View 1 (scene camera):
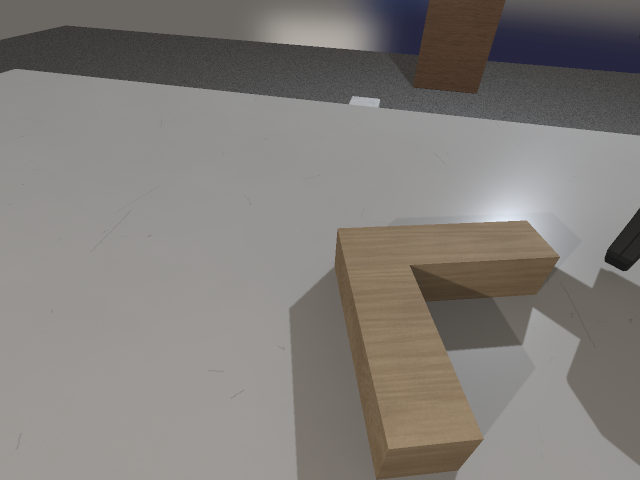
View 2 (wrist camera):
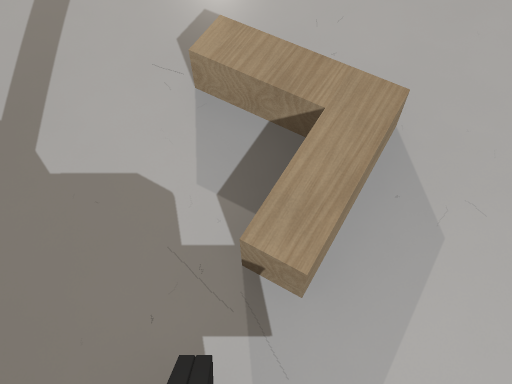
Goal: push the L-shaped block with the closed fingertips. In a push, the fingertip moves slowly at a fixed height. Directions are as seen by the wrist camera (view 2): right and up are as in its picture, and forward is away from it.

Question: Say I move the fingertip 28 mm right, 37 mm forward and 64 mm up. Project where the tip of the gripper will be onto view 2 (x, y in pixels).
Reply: (281, 174)

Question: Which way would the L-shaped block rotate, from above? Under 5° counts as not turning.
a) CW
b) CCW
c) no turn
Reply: c
